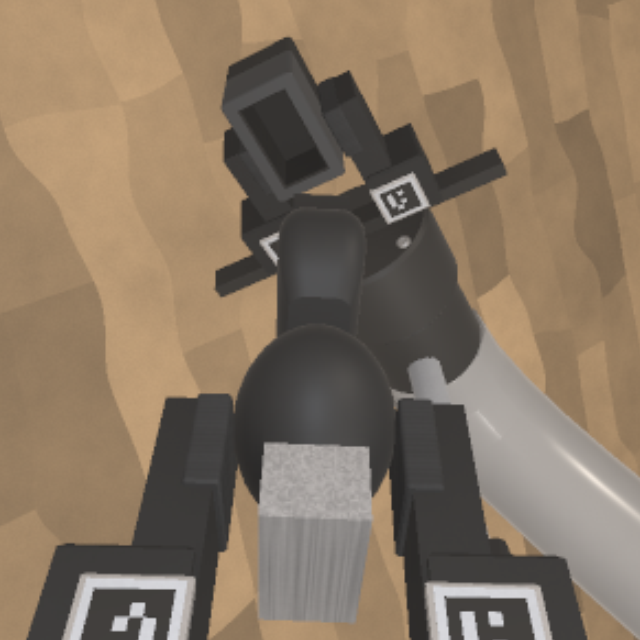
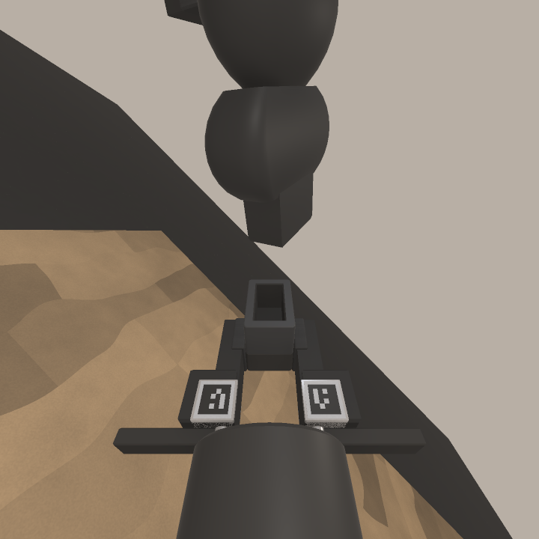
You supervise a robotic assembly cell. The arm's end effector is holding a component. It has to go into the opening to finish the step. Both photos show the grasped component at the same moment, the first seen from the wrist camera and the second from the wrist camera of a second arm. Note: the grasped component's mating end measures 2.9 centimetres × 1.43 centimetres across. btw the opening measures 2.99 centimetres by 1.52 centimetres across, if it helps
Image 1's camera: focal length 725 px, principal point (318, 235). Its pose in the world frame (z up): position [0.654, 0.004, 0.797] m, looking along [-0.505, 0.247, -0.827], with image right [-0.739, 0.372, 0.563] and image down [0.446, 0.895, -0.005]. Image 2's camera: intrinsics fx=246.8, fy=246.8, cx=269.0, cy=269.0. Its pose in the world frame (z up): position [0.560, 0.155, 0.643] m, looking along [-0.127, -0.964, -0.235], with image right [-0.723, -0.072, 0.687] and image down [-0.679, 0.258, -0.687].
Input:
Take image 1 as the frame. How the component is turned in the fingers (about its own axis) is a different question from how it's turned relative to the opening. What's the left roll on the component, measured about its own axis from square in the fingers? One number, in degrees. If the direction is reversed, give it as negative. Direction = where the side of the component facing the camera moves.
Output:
-2
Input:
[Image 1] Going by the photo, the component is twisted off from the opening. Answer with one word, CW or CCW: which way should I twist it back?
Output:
CCW
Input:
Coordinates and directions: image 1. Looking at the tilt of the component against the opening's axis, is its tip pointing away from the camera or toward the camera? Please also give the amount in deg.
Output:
4° toward
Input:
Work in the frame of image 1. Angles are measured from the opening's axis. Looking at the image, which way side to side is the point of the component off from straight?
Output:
Right
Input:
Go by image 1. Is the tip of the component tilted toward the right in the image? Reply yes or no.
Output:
yes
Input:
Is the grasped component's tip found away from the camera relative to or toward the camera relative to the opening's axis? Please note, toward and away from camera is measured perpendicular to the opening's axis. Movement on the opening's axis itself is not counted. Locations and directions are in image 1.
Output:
away
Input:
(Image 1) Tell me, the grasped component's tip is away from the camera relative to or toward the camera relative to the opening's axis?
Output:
away
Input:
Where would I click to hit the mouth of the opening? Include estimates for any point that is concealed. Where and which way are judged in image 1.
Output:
(284, 140)
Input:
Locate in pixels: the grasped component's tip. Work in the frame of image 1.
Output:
(319, 236)
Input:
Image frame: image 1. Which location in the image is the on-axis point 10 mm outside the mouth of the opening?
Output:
(284, 155)
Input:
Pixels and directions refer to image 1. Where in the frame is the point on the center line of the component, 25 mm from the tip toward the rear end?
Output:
(317, 298)
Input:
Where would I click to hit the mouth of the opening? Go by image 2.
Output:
(269, 300)
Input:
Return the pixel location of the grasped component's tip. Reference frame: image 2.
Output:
(282, 229)
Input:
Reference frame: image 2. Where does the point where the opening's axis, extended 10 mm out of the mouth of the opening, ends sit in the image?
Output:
(269, 285)
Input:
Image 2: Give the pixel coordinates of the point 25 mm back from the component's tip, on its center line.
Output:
(279, 164)
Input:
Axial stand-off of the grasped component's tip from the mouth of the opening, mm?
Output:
45.7 mm
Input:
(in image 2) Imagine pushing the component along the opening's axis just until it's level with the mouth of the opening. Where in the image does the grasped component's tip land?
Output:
(280, 312)
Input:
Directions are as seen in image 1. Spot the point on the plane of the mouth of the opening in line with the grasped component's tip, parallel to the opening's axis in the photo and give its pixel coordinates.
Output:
(314, 158)
